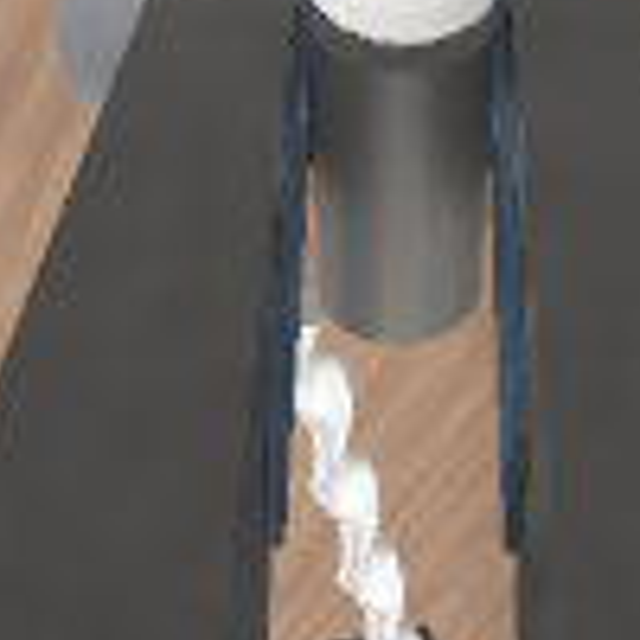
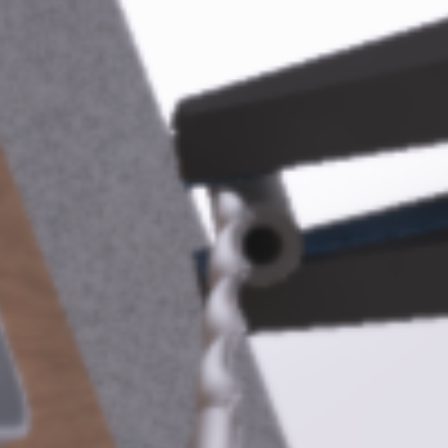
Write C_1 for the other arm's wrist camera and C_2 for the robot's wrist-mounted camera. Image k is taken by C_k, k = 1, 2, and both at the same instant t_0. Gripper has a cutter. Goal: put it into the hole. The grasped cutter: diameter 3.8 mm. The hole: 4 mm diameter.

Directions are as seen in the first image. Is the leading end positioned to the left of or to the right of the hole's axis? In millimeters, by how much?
5.3 mm left
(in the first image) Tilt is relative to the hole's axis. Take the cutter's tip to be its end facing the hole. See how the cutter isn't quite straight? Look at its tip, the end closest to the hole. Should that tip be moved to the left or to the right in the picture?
Right
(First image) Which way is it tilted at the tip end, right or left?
left
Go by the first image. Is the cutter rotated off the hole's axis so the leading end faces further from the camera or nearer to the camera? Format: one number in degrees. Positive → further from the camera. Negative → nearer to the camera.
-7
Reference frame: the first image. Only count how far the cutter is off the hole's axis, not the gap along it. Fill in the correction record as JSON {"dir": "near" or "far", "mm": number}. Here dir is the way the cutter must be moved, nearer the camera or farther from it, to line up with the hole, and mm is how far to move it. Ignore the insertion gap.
{"dir": "near", "mm": 2.0}
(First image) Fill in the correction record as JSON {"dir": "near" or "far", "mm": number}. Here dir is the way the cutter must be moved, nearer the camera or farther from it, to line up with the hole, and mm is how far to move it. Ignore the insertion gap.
{"dir": "near", "mm": 2.0}
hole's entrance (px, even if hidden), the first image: (398, 289)
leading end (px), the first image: (290, 306)
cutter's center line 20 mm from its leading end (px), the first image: (353, 522)
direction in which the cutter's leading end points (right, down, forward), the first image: [-0.15, -0.70, -0.70]
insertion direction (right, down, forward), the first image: [0.01, -0.79, -0.61]
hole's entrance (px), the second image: (260, 247)
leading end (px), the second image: (234, 206)
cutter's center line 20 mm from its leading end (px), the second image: (225, 320)
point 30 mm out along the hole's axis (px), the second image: (291, 371)
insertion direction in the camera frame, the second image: [-0.04, -0.48, 0.88]
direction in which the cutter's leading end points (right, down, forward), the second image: [0.07, -0.63, 0.78]
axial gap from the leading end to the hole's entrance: 3.2 mm
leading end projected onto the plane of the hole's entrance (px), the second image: (232, 195)
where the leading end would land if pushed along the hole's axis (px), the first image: (289, 260)
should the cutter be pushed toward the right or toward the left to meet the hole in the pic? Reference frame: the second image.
toward the right
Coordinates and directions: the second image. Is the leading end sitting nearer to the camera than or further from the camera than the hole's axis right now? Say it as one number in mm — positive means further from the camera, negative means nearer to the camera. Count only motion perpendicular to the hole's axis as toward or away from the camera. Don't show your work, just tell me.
-5.5
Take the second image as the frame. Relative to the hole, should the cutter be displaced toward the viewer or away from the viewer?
Away from the viewer
